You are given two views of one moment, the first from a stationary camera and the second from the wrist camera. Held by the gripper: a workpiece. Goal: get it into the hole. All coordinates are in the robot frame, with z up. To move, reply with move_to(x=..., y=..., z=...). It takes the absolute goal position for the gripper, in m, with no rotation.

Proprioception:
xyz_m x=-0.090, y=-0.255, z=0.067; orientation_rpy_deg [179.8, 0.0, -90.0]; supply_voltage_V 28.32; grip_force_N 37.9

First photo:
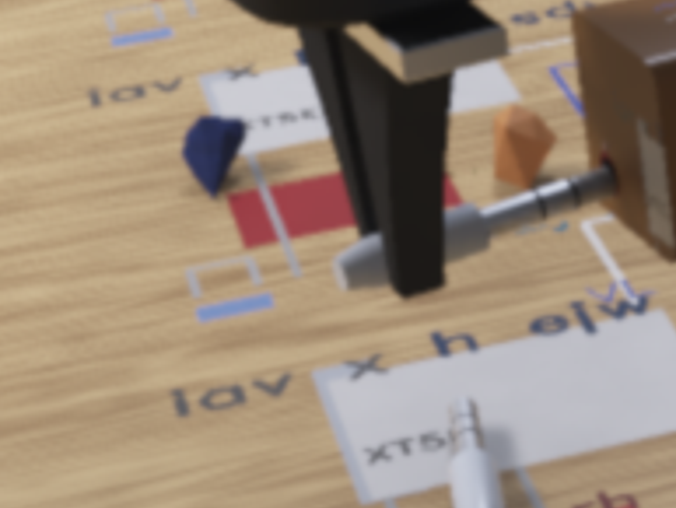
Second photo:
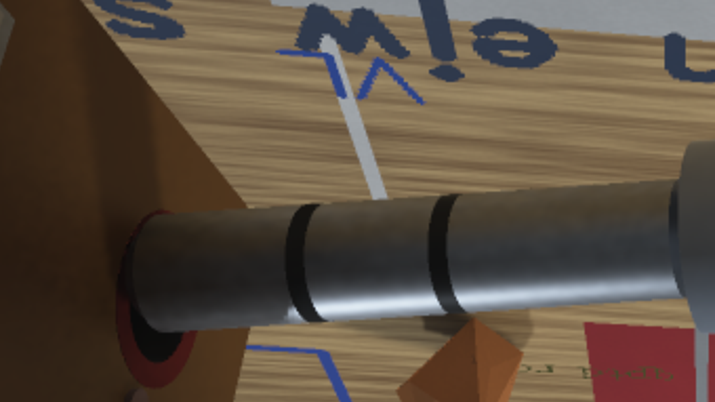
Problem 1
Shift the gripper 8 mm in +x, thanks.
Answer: move_to(x=-0.082, y=-0.255, z=0.067)
